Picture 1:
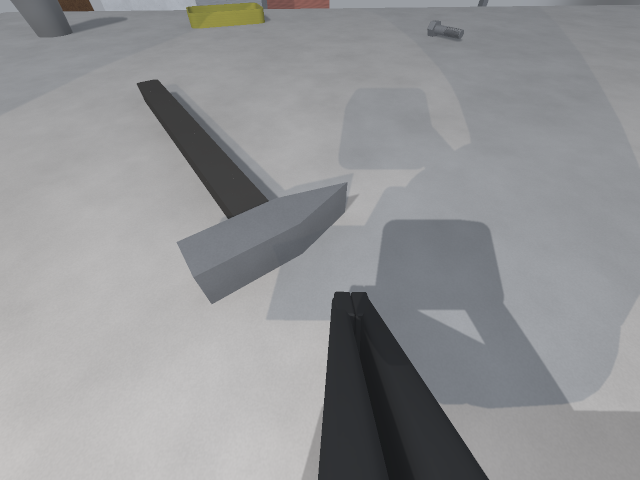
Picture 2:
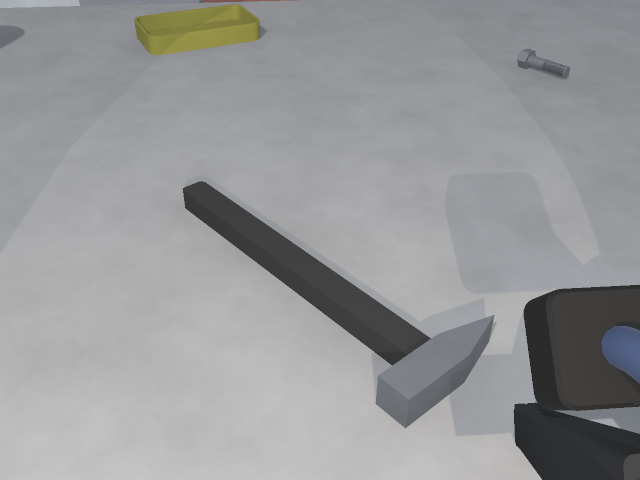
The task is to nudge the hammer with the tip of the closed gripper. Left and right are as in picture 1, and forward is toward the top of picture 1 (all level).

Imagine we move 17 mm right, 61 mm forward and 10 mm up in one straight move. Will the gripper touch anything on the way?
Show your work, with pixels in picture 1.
Path of the gripper's tip: (349, 317) to (375, 192)
Height above the table: 9 mm to 20 mm
Nothing is in the way.
Answer: No.
